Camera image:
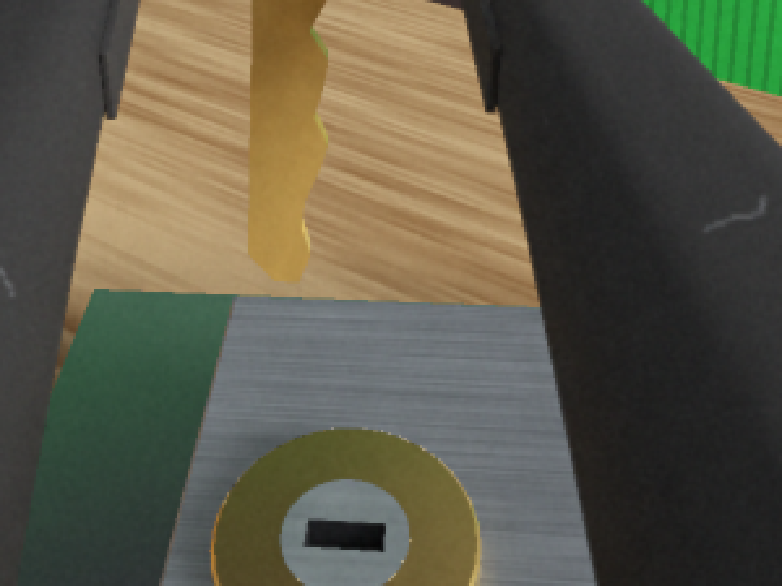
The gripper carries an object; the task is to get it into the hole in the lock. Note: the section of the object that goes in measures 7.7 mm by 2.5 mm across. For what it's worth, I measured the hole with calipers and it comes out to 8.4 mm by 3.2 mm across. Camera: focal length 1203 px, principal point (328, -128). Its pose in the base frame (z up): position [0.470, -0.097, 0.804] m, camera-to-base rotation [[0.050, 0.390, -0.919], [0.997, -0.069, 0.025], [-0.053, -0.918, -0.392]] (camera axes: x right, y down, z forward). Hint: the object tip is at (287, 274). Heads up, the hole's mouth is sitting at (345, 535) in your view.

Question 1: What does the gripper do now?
Tilt the object's tail end 6 deg left and 8 deg towards the camera, pivoting on its tip. Twist it 8 deg clockwise, as seen from its tail end. Move the object 3.8 mm right and 2.8 mm towards the camera. Then slide it straight in.
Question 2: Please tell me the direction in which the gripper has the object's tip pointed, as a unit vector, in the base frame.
[0.14, -0.09, -0.99]
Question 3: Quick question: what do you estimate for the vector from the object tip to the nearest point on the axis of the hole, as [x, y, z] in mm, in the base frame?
[2.7, 3.9, 0.0]
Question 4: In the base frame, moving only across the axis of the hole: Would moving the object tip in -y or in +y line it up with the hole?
+y
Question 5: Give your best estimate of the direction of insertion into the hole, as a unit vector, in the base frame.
[0.00, 0.00, -1.00]
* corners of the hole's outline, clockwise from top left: (307, 519), (386, 524), (383, 552), (303, 546)
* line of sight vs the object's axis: 57 deg
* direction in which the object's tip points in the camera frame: [-0.03, 0.97, 0.25]
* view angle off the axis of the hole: 38 deg
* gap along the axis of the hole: 33.1 mm
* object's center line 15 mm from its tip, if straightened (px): (276, 146)
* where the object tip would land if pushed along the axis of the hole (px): (307, 515)
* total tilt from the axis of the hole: 10 deg
